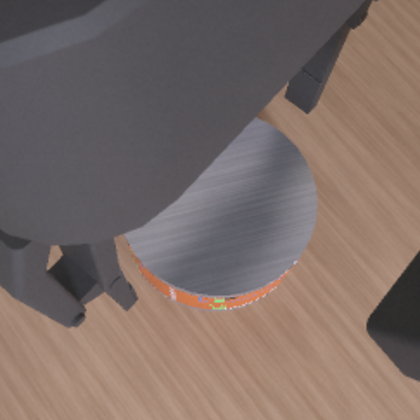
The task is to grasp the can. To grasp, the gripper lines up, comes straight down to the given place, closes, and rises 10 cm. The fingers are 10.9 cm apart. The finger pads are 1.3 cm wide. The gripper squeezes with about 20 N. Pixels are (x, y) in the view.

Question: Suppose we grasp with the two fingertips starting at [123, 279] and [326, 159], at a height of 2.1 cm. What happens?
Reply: It's held firmly, and lifts cleanly.
